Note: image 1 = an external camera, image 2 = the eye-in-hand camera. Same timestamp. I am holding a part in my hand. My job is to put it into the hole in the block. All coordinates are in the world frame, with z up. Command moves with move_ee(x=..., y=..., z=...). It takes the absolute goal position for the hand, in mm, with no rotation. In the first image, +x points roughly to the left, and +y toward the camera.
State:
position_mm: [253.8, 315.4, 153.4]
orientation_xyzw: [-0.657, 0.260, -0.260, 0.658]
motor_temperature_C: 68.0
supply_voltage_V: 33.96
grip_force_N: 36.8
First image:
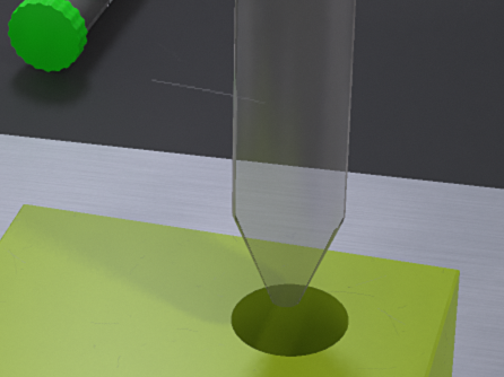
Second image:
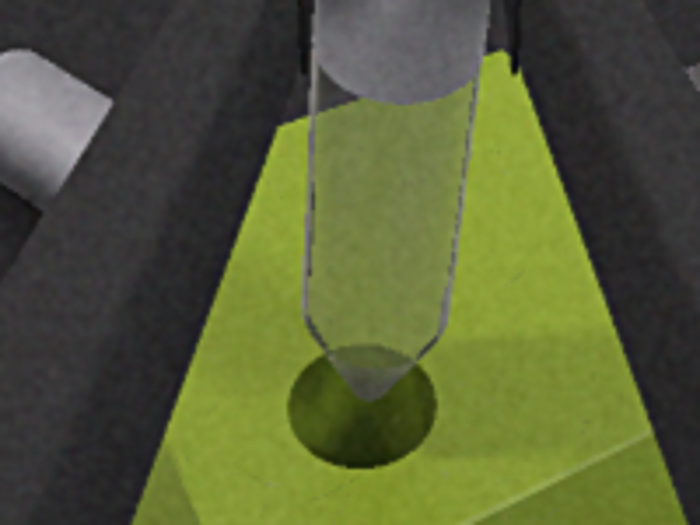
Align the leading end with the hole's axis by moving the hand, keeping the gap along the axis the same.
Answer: move_ee(x=253.2, y=316.0, z=153.4)
